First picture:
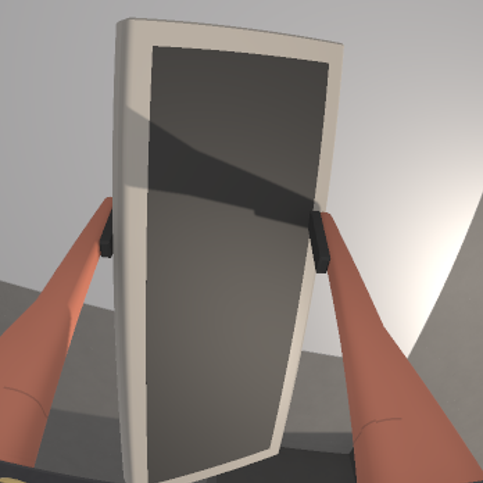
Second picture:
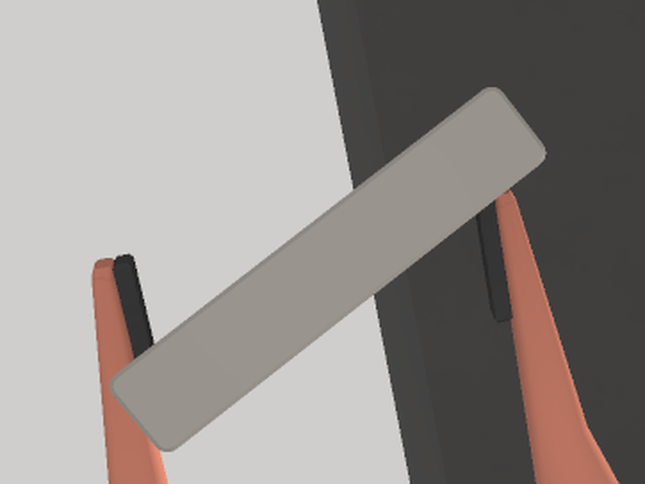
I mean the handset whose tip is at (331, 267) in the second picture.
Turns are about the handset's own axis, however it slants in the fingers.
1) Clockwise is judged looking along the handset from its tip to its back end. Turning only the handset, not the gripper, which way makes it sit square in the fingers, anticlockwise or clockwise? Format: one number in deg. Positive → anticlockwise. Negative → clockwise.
-28
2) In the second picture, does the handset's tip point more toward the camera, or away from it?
toward
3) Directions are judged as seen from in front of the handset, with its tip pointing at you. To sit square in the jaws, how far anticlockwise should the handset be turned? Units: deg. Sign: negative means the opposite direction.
-28
